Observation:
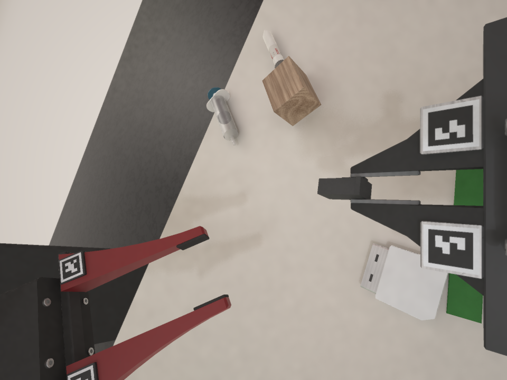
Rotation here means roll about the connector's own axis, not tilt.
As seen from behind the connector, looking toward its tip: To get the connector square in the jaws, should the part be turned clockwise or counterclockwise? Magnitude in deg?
13.1° counterclockwise
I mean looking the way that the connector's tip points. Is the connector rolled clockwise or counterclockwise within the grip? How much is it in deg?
13.1° clockwise
